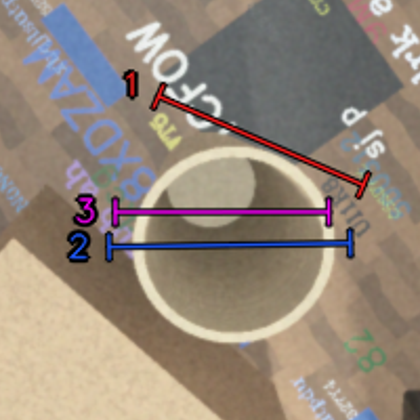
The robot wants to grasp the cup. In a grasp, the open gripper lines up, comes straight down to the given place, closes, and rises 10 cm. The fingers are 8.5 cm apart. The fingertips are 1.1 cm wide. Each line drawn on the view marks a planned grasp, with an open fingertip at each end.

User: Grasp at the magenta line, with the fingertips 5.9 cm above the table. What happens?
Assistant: It's held firmly, and lifts cleanly.
